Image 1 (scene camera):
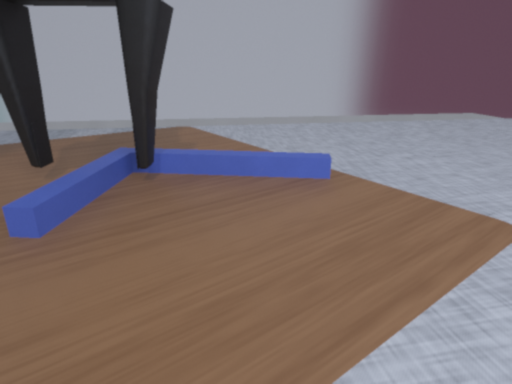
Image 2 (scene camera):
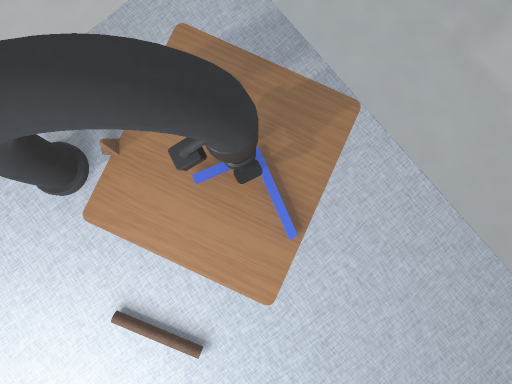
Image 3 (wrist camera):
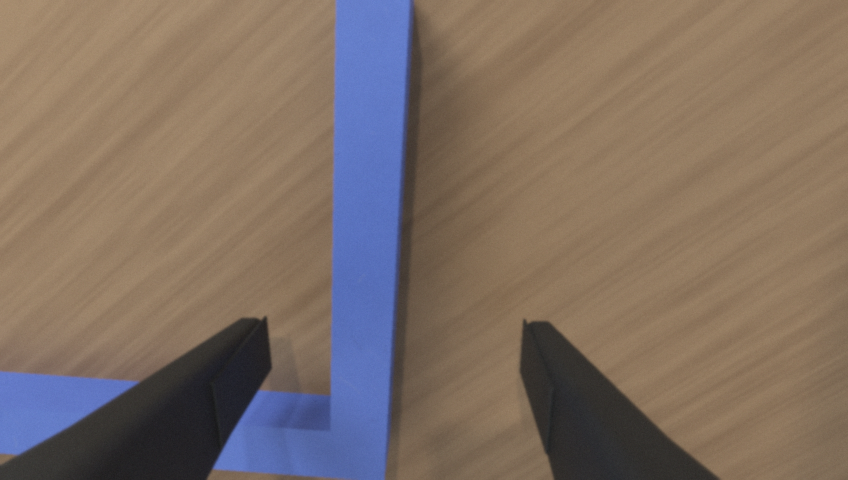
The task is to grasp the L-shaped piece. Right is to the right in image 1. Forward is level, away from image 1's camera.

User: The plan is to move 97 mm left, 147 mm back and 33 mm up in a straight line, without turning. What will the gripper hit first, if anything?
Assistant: Nothing
